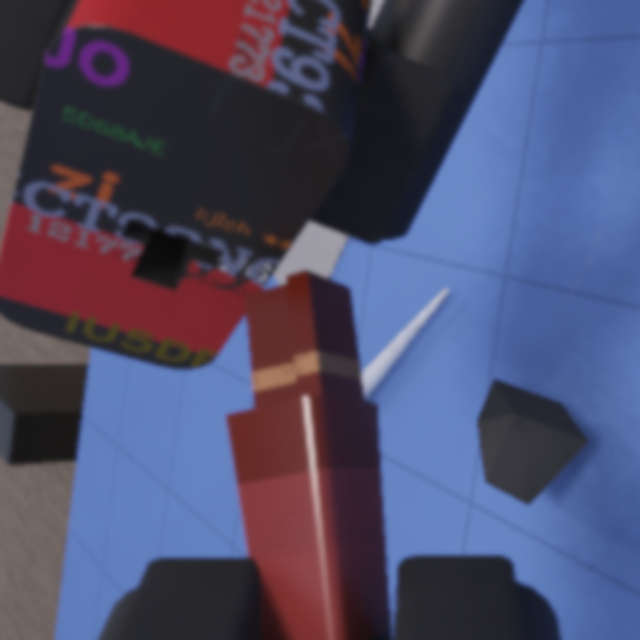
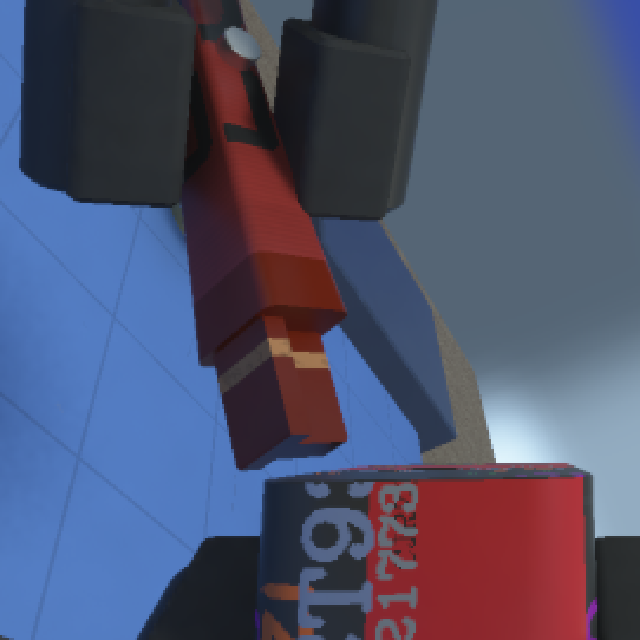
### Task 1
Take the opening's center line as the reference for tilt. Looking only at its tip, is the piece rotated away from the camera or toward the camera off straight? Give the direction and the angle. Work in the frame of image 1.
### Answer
Toward the camera, 16°

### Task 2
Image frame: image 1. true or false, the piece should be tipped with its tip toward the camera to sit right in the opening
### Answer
false

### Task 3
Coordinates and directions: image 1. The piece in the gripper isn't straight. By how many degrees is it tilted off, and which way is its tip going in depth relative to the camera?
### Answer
16°, tip toward the camera

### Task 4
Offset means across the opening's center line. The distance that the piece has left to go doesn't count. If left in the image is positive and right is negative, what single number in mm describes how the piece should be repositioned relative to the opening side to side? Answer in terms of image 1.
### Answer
+9 mm

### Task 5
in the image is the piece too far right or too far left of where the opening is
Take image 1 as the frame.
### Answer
too far right

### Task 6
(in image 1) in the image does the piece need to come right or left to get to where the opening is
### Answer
left

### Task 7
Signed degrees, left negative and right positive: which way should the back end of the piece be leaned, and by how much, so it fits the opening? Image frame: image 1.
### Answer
-17°

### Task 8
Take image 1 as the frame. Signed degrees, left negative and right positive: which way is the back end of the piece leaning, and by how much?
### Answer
+17°
